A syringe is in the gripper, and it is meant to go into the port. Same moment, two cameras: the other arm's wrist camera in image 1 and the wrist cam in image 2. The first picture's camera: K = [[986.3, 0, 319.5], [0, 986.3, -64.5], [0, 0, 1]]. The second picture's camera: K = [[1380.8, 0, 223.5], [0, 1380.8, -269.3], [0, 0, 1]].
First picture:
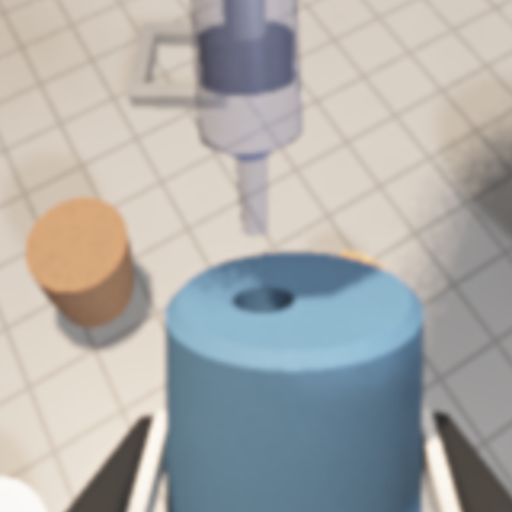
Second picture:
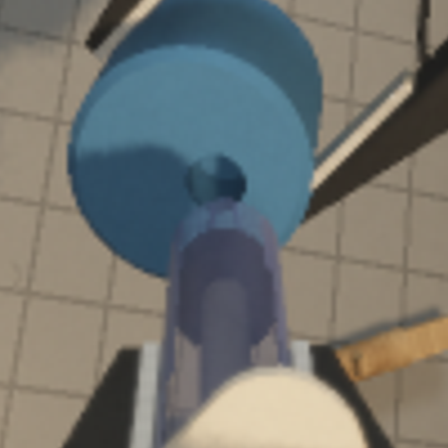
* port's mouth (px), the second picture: (216, 183)
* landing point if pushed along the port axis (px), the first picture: (255, 308)
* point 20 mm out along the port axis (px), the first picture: (264, 151)
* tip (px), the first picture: (255, 229)
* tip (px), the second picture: (224, 210)
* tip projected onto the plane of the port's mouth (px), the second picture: (233, 175)
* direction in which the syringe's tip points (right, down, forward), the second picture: [0.00, -0.04, 1.00]
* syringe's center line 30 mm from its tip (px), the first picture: (244, 5)

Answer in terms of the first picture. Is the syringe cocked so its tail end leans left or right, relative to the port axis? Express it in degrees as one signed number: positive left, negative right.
3

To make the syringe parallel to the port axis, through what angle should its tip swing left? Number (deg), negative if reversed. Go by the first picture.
3

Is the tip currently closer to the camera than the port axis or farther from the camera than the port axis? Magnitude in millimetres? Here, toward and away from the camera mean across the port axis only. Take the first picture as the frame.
closer, 2 mm

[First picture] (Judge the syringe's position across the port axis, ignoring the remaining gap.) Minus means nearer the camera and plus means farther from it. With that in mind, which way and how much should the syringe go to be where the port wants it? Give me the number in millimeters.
+2 mm

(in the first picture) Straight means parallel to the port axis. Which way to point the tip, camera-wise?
Toward the camera.
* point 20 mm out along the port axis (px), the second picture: (195, 254)
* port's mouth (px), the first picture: (263, 299)
